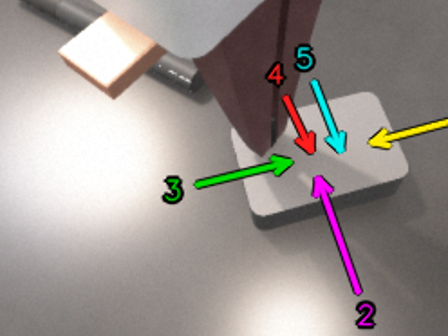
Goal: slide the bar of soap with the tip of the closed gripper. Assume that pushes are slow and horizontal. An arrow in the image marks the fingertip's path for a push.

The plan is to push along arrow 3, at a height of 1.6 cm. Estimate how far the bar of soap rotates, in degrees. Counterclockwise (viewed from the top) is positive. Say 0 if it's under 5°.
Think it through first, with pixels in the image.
The push goes from (197, 184) to (288, 162).
In the image, it goes mostly right.
The center of mass is at (316, 159). Projected to the push's height, it's at (317, 155).
The push's line passes through the center of mass.
Pushing right, through the center of mass, slides it with almost no turn.
Answer: 0
